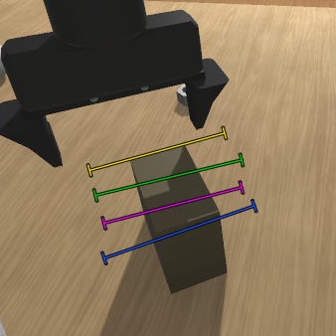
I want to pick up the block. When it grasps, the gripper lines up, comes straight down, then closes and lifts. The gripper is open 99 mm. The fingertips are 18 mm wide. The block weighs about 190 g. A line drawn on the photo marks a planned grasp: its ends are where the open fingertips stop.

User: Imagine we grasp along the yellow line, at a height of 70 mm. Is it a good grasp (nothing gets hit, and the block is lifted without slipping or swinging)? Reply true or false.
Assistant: false
